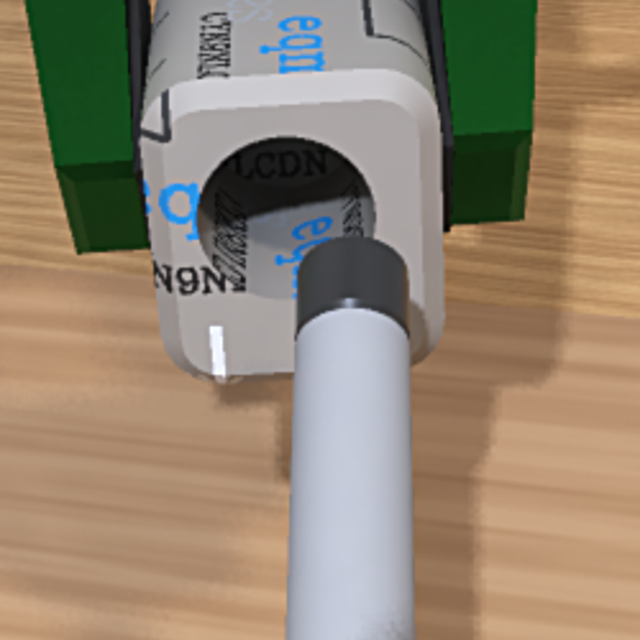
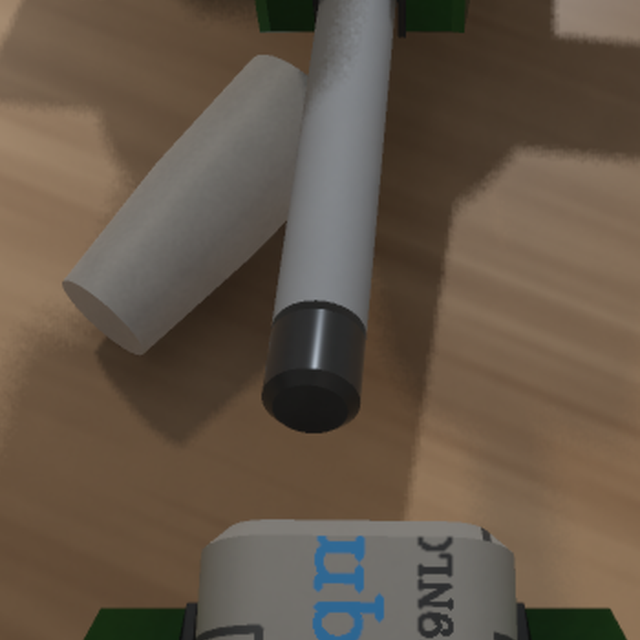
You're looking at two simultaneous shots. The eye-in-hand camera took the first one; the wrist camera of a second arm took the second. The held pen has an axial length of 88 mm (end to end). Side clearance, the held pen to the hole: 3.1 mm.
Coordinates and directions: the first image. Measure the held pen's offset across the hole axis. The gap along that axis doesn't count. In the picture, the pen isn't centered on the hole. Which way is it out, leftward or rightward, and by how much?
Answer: Rightward, 5 mm
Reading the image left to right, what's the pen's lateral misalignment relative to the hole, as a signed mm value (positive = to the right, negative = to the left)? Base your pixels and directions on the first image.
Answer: +5 mm
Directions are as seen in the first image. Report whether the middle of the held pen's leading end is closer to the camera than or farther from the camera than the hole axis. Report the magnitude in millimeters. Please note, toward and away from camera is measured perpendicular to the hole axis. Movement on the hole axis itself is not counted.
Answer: Closer, 2 mm
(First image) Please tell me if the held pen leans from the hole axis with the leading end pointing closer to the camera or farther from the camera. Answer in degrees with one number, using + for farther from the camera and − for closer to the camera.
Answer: -16
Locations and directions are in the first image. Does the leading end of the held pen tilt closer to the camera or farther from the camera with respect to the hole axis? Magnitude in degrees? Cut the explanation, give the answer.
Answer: Closer, 16°
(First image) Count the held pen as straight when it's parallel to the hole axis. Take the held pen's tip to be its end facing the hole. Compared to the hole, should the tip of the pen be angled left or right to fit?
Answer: Left.
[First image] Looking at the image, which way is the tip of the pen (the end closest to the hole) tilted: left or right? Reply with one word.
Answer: right
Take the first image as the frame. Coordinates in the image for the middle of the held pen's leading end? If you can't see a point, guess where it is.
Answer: (352, 268)
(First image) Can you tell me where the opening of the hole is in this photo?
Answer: (286, 220)
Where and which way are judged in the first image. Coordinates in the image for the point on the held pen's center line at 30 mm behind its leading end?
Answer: (350, 574)
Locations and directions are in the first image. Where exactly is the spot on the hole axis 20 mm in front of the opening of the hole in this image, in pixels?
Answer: (289, 338)
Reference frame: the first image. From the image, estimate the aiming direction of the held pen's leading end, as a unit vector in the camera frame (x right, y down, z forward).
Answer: [0.02, -0.77, 0.64]
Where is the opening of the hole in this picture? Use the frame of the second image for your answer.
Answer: (367, 561)
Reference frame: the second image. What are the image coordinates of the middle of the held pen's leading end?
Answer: (309, 409)
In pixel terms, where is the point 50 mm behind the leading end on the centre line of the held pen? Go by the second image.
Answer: (352, 48)
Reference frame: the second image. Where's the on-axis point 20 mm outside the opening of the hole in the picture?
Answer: (370, 342)
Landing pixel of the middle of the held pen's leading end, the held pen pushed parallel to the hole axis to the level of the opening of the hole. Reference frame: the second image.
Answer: (305, 554)
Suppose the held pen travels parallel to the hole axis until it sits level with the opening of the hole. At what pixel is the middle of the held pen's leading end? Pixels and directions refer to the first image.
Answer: (347, 197)
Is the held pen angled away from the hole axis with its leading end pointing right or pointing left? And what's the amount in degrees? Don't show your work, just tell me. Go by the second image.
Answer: Left, 3°
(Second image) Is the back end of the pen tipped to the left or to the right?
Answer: right
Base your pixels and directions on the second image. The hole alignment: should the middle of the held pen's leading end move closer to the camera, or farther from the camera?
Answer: Farther
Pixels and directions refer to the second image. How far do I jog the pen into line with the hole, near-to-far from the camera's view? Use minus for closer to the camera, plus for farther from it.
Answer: +2 mm
